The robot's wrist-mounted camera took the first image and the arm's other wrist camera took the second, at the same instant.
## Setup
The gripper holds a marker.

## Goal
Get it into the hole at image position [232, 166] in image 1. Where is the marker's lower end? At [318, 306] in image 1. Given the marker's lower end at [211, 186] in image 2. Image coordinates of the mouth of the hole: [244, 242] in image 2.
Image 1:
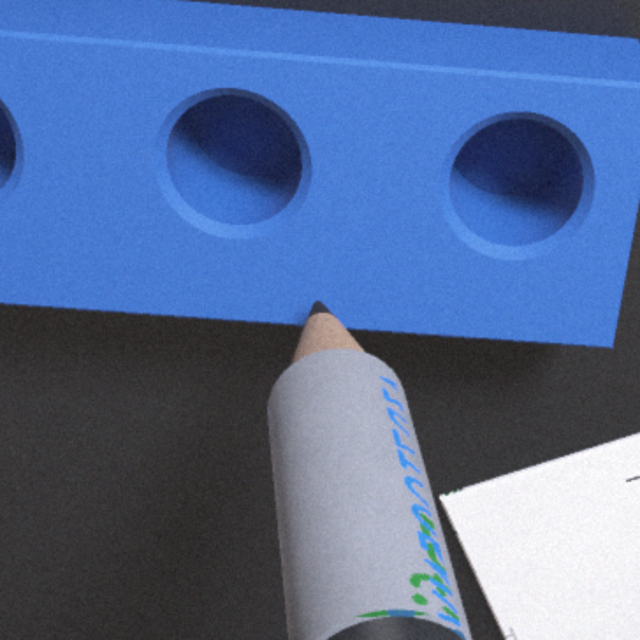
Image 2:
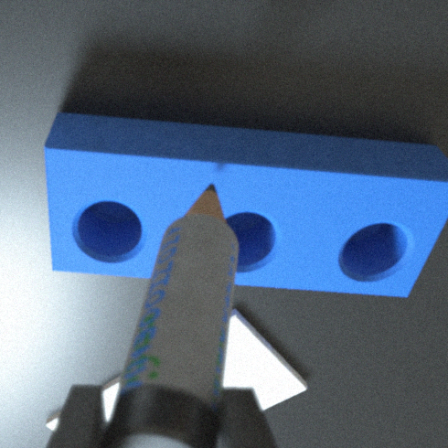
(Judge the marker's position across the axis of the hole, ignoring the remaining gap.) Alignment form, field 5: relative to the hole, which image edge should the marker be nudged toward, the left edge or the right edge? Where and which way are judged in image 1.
Left edge
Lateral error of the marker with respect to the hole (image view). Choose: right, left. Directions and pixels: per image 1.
Right
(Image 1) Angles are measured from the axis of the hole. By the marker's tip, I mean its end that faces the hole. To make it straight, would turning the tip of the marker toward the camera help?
Yes
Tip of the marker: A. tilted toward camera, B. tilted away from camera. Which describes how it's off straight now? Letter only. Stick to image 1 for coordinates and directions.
B
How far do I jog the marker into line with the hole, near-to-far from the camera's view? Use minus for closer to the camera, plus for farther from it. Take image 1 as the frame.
-16.4 mm
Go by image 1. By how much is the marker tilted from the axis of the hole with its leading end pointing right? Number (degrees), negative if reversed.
-8
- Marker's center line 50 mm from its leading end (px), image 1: [353, 497]
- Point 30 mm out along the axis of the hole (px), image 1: [201, 253]
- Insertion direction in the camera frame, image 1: [0.00, -0.54, 0.84]
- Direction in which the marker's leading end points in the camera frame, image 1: [-0.15, -0.54, 0.83]
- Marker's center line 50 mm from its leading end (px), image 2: [188, 301]
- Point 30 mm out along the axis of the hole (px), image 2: [256, 306]
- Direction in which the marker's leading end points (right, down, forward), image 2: [0.17, -0.67, 0.72]
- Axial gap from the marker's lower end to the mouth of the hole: 3.6 mm
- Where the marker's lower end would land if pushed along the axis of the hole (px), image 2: [211, 180]
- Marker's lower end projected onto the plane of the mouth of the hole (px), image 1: [319, 295]
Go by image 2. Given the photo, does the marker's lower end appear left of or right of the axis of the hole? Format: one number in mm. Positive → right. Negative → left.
-6.6
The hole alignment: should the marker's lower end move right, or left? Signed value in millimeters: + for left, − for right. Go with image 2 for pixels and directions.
-6.6
